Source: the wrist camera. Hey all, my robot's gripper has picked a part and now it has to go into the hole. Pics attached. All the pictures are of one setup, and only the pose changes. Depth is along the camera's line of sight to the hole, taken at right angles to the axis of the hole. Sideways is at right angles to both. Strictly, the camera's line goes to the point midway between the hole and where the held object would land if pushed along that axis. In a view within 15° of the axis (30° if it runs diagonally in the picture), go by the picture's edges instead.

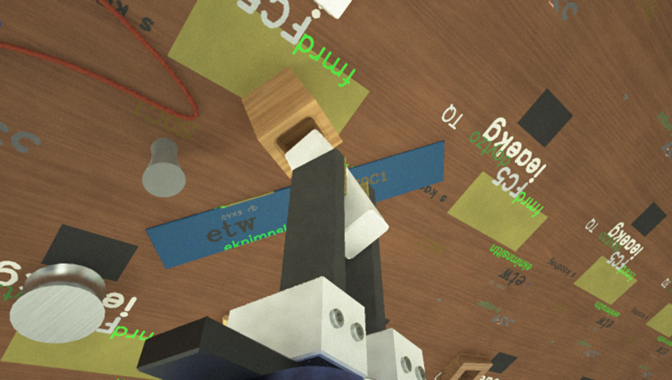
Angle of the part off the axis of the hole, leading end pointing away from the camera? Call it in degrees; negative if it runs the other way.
-4
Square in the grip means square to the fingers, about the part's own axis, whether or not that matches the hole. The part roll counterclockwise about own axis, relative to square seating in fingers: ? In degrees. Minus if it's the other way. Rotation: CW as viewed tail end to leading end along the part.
0
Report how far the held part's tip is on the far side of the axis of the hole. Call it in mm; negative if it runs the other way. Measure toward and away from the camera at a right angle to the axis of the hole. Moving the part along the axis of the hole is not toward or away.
-3.7
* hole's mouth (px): [302, 140]
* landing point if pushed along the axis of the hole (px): [298, 134]

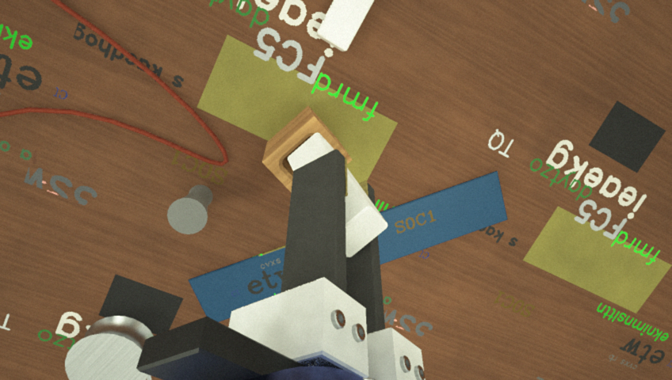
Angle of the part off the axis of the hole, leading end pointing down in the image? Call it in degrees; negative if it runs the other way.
-16
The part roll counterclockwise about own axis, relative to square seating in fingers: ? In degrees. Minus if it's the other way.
0
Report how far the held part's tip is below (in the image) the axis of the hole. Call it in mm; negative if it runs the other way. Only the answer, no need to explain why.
-4.9
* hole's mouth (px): [307, 161]
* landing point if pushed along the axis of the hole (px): [309, 149]
